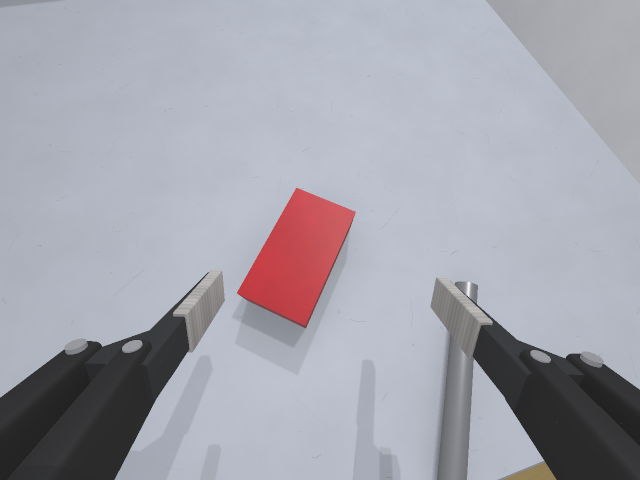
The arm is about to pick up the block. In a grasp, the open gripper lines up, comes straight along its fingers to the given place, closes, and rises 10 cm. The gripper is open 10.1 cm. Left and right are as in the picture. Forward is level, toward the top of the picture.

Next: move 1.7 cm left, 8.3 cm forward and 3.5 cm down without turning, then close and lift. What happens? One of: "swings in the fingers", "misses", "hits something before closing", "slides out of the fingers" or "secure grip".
misses

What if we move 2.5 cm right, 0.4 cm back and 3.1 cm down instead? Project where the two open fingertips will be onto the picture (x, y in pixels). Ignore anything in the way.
[283, 302] and [452, 307]

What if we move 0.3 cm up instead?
[222, 284] and [435, 290]
